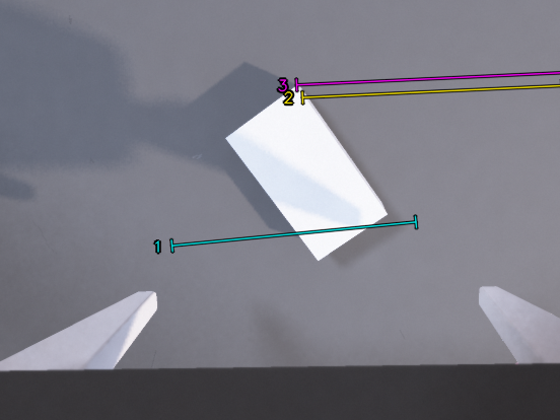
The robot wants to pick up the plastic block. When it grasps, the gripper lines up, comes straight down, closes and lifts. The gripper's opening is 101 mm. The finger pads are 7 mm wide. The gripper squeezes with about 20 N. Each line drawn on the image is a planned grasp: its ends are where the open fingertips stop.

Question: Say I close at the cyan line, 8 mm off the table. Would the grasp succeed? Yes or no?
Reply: No
